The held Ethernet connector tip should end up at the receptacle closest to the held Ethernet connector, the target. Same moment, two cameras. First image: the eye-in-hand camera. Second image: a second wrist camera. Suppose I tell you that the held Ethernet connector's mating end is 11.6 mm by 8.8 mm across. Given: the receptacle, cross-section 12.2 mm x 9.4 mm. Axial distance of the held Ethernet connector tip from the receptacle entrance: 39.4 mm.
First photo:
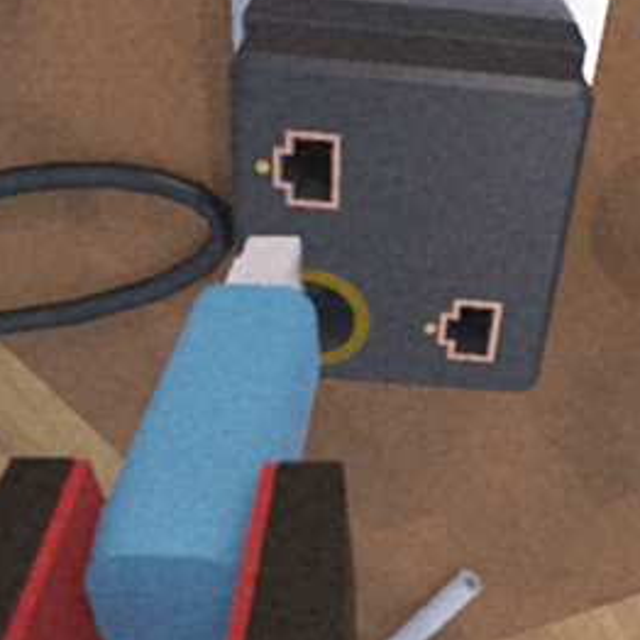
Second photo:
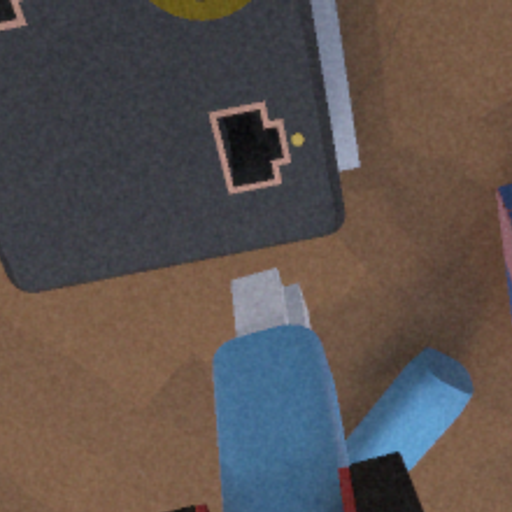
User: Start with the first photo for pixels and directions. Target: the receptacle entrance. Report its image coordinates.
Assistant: (312, 170)
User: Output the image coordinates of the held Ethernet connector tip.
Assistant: (278, 273)
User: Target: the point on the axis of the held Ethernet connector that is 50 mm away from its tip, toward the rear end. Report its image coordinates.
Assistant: (188, 558)
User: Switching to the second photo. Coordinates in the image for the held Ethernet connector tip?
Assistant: (265, 306)
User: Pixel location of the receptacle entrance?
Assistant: (246, 149)
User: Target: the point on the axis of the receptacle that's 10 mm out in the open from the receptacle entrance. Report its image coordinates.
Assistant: (249, 178)
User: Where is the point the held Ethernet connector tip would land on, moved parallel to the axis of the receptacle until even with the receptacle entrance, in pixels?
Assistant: (252, 172)
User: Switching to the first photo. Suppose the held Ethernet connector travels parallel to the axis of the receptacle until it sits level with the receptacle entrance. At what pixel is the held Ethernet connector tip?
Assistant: (312, 148)
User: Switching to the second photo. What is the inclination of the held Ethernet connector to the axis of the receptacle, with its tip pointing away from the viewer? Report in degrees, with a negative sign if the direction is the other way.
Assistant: -2.3
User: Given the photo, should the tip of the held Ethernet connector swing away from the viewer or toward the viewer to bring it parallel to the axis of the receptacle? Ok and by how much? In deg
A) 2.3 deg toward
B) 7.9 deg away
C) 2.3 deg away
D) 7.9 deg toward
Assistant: C
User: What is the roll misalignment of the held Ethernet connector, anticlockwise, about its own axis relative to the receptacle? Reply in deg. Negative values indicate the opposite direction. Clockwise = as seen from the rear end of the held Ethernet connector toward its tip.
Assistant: +4.9
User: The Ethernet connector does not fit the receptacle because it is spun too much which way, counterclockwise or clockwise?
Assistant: counterclockwise
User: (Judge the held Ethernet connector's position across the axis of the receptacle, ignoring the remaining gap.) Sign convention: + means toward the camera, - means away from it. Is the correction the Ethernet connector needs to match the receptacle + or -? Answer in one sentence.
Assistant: The correction is +.
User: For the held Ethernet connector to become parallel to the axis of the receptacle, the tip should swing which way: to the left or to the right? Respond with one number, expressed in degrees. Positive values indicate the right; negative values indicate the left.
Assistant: +1.0
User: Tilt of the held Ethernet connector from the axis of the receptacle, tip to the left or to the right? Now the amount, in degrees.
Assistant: left, 1.0 deg
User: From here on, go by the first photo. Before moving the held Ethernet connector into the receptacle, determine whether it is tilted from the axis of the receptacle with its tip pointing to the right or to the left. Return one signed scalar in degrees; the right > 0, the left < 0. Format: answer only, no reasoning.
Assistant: +1.2
